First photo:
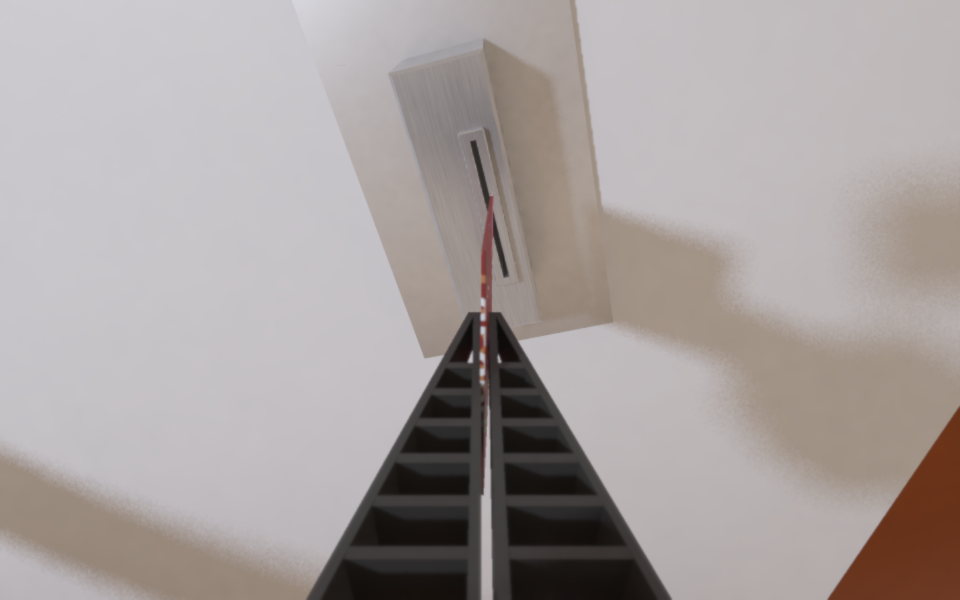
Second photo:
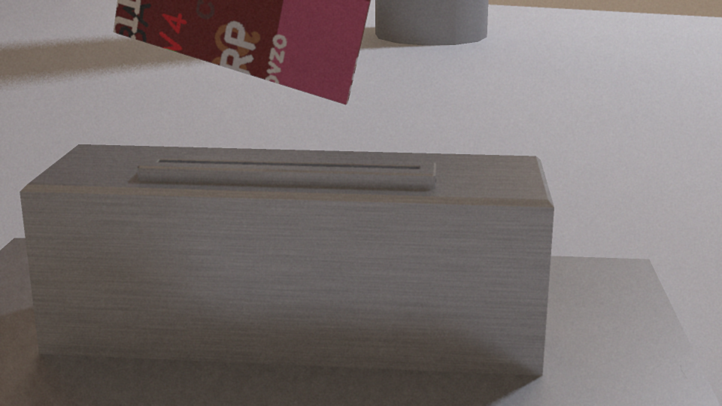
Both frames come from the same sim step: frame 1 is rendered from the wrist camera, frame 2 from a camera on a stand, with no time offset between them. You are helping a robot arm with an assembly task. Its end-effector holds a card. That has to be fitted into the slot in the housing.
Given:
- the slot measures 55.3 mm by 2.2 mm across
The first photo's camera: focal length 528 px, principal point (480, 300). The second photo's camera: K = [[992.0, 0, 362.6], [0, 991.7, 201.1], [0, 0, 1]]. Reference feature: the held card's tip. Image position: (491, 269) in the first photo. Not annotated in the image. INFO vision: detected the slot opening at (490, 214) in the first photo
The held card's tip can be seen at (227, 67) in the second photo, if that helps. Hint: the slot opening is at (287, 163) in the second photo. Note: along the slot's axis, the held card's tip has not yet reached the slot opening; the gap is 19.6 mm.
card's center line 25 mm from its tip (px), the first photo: (489, 290)
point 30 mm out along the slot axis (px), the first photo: (491, 248)
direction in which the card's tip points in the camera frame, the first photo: [0.04, -0.32, 0.95]
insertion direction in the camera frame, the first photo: [0.01, -0.51, 0.86]
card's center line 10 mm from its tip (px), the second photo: (235, 20)
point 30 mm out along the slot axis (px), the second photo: (284, 20)
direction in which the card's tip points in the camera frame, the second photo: [-0.22, 0.91, 0.36]
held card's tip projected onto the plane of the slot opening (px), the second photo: (231, 158)
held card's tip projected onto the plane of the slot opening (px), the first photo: (490, 245)
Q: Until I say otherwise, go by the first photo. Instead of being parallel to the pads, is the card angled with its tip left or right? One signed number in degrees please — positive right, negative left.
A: 2
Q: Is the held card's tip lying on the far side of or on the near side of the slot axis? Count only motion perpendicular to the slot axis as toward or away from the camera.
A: far side
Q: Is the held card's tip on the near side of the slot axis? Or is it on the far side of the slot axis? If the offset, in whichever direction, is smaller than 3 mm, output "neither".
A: far side
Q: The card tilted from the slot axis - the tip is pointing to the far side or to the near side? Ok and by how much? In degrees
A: far side, 12°
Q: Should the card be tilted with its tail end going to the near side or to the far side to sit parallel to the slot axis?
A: far side
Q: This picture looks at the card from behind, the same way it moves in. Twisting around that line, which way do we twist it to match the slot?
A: Counterclockwise.
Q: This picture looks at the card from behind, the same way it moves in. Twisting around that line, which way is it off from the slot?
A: Clockwise.
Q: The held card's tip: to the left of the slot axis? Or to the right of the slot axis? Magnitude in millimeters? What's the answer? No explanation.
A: 0 mm
